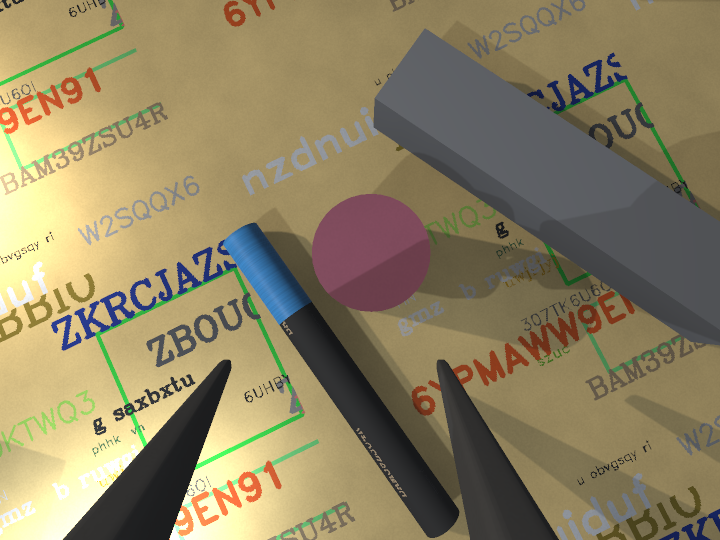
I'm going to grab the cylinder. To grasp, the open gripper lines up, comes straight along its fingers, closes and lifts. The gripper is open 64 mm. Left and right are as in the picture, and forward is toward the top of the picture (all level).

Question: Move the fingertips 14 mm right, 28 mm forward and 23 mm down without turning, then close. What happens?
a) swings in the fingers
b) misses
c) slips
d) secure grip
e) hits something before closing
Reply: d

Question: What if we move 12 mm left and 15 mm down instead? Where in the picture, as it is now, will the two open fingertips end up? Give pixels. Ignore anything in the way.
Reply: (211, 357) and (395, 358)
